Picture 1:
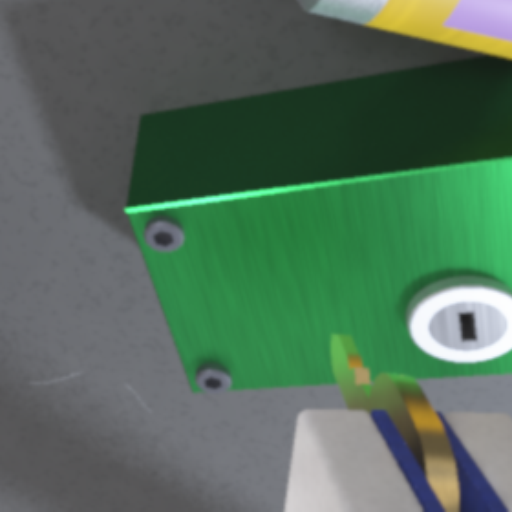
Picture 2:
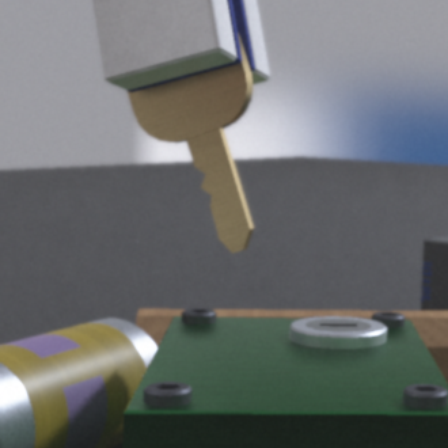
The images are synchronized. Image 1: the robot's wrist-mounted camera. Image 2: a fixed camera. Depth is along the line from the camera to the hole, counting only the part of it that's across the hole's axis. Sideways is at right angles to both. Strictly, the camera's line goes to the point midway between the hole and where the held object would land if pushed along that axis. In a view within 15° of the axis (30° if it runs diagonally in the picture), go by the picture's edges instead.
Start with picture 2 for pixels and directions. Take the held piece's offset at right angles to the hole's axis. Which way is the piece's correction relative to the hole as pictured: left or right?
Right

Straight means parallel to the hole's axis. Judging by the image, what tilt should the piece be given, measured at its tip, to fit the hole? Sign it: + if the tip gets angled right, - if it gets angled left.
-19°

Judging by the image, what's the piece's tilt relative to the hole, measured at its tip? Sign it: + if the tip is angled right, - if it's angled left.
19°

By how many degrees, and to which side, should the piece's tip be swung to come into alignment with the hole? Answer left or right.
19 degrees, left

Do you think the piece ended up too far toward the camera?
Yes

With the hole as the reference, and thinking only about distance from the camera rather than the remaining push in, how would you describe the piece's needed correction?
Further from the camera

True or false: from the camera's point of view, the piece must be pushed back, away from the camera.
True

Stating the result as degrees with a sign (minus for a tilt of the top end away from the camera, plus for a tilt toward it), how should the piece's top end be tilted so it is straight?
+9°

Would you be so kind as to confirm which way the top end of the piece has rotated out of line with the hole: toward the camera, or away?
Away
